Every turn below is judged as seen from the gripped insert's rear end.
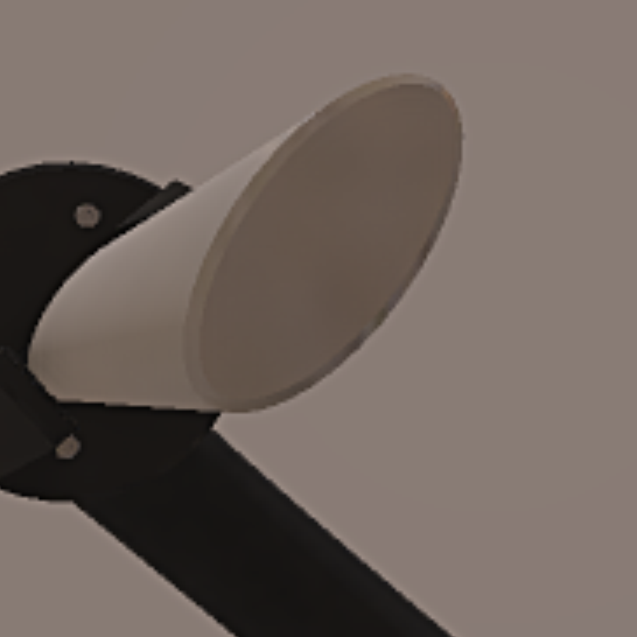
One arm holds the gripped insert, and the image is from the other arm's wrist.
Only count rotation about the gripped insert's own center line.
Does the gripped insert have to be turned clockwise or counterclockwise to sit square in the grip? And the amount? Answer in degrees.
counterclockwise, 11°
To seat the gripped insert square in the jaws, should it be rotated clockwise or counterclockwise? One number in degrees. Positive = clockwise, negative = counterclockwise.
-11
